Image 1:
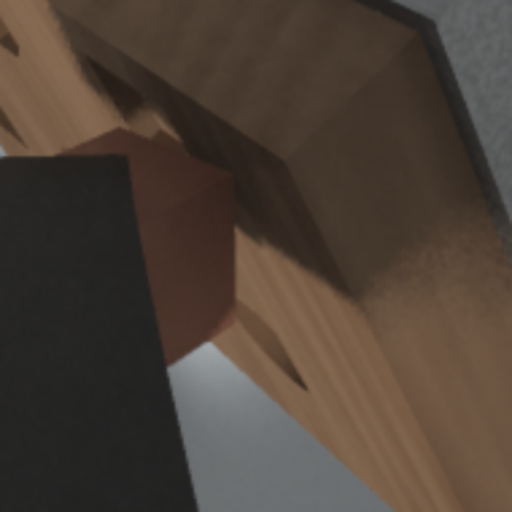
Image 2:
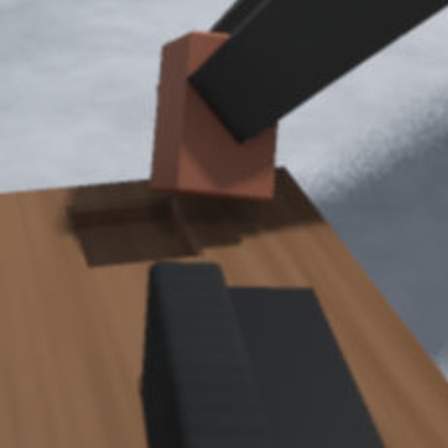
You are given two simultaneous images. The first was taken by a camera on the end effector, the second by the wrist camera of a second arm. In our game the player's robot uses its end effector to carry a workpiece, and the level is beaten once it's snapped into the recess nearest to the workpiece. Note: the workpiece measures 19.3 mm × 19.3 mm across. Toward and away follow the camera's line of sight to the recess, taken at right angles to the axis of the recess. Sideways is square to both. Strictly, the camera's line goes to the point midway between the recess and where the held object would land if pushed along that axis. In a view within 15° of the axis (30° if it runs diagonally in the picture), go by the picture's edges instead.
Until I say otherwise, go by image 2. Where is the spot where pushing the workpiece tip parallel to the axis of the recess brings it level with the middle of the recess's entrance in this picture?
[207, 222]
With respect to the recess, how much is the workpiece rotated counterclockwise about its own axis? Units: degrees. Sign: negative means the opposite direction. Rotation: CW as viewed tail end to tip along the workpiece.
1
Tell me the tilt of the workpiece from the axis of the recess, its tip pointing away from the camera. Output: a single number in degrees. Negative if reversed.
-31
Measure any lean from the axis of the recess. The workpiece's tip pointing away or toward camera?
toward
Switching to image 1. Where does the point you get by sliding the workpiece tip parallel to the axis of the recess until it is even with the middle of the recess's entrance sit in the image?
[216, 185]
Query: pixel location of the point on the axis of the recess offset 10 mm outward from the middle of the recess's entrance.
[90, 184]
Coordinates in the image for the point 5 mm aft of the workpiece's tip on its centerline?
[150, 235]
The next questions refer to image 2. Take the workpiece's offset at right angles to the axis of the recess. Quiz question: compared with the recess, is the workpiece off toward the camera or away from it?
Away from it
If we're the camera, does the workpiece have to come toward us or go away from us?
toward us
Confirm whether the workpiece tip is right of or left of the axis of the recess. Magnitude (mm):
right, 15.2 mm
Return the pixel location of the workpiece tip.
[208, 195]
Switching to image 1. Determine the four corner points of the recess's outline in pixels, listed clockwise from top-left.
[72, 48], [161, 111], [224, 222], [134, 152]
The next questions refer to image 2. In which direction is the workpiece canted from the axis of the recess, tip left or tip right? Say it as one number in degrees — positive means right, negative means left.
-3
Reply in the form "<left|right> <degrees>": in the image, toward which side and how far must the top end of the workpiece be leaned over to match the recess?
left 3
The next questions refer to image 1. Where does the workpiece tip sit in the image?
[179, 220]
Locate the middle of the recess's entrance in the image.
[146, 133]
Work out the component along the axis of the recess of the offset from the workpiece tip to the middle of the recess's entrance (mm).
6.3 mm
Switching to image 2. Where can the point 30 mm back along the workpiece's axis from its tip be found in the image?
[220, 48]
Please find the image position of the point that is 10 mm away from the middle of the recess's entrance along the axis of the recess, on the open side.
[131, 186]
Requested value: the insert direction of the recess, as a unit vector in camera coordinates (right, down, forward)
[0.03, 0.90, 0.44]
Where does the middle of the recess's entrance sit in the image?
[131, 230]
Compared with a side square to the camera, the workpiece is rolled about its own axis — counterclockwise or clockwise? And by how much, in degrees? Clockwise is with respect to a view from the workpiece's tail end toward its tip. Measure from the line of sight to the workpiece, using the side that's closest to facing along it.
counterclockwise, 19°
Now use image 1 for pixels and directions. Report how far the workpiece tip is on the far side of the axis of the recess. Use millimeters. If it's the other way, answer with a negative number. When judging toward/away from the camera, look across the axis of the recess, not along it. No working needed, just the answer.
-11.4
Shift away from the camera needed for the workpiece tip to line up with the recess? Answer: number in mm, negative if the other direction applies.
11.4
